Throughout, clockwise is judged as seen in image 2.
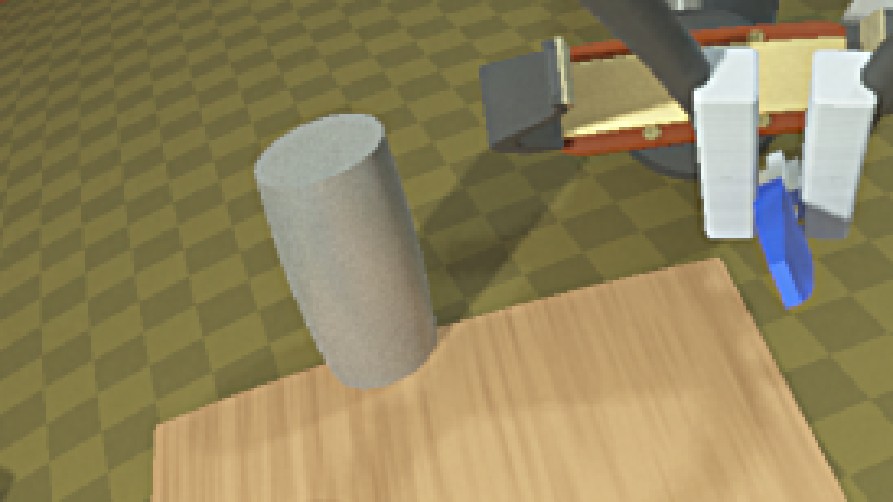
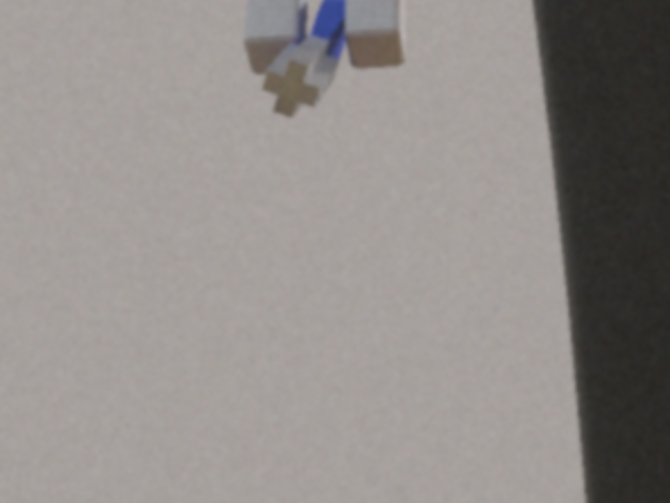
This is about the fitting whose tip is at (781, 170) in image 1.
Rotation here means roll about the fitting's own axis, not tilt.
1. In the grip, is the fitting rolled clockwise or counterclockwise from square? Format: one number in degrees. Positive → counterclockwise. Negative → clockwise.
-22
